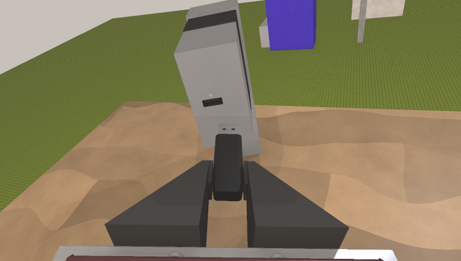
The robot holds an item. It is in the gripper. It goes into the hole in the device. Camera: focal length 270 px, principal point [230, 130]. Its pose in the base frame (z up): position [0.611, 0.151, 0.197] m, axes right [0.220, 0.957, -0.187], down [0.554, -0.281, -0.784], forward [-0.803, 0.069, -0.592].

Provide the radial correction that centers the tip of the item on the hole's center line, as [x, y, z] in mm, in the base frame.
[-1.7, -7.4, 13.4]

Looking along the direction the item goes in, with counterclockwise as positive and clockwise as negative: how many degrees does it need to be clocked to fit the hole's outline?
12°

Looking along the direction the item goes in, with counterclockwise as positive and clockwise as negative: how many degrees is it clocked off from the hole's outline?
-12°

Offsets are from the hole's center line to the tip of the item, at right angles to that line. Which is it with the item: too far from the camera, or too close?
Too far from the camera, 11.0 mm.

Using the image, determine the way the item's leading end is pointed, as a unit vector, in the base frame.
[-0.97, 0.23, 0.00]

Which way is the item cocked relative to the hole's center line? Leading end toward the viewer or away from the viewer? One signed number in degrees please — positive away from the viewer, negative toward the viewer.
0

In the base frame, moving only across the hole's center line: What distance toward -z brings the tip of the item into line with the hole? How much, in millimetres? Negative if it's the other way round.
-13.4

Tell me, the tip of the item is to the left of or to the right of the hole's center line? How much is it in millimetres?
Right, 10.8 mm

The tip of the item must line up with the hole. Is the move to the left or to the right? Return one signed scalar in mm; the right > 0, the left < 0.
-10.8

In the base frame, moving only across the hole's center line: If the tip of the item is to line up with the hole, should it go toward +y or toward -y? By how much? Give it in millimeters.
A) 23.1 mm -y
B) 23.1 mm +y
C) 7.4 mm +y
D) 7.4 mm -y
D
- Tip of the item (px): [228, 126]
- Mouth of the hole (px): [212, 102]
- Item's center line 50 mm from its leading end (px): [227, 189]
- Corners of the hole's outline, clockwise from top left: [201, 100], [221, 97], [223, 104], [203, 107]
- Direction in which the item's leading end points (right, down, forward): [0.00, -0.60, 0.80]
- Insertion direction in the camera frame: [0.00, -0.60, 0.80]
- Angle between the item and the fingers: 0 degrees
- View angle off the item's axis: 36 degrees
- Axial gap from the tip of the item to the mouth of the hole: 9.4 mm
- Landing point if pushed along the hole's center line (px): [228, 118]
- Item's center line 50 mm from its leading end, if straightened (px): [227, 189]
